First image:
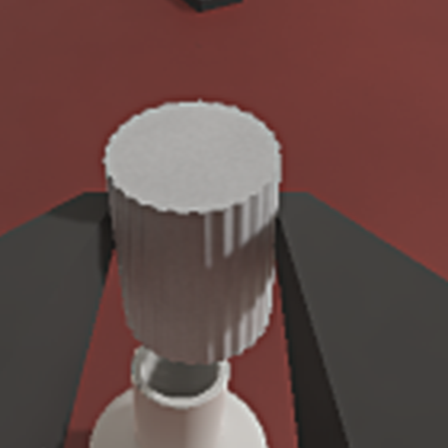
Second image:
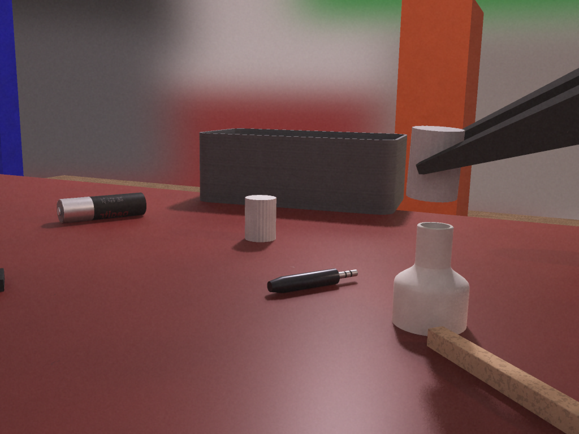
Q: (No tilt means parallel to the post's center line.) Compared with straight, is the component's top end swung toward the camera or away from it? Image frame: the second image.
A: The top end is swung toward the camera.

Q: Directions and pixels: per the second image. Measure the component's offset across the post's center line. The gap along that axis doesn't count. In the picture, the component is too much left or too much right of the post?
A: Too much left

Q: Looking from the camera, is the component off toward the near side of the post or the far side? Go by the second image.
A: Far side

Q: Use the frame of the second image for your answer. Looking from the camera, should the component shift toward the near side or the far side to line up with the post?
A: Near side

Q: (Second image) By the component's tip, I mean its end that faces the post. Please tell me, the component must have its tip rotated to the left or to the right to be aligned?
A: To the right.
